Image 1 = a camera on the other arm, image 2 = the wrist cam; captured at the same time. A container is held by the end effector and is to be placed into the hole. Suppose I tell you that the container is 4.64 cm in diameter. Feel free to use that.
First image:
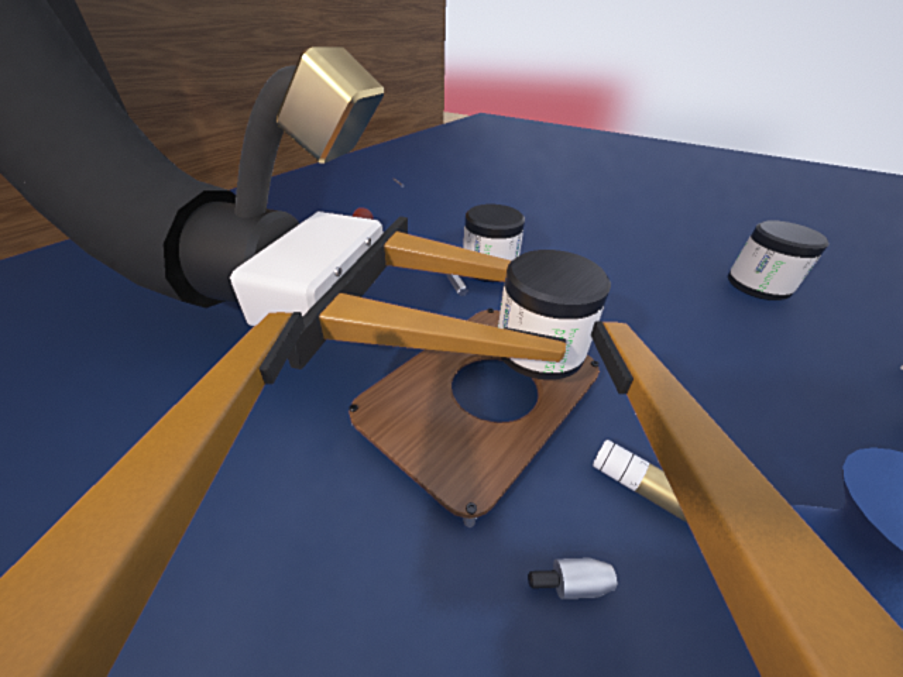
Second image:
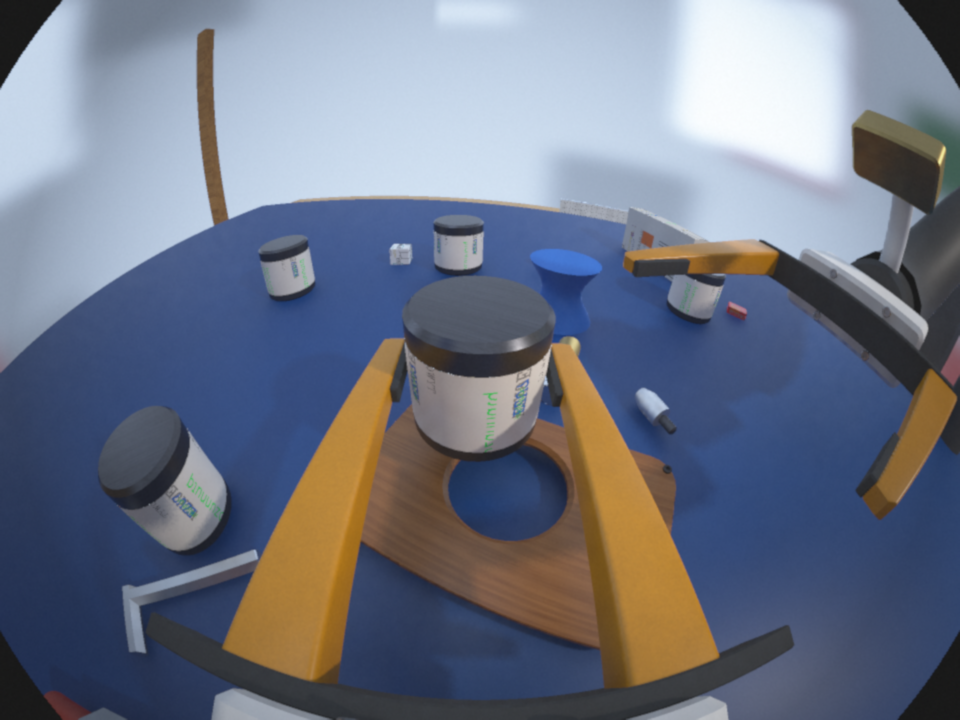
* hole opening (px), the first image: (495, 384)
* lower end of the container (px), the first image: (538, 351)
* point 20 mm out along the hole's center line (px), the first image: (499, 357)
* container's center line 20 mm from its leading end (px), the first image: (546, 321)
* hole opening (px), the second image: (509, 483)
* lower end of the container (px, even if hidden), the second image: (475, 416)
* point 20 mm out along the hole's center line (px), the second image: (515, 452)
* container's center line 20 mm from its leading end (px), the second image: (476, 376)
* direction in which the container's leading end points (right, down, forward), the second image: [-0.03, 0.80, 0.60]
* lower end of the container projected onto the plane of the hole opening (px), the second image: (474, 445)
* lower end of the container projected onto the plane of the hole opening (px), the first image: (533, 374)

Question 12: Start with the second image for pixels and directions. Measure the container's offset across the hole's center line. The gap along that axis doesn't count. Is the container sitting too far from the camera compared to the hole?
Yes

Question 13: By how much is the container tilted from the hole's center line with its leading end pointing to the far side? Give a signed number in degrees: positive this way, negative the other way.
0

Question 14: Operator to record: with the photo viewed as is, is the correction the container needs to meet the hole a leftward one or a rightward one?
Rightward

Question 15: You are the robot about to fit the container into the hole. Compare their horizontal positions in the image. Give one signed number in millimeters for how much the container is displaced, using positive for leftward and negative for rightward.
+15.8 mm
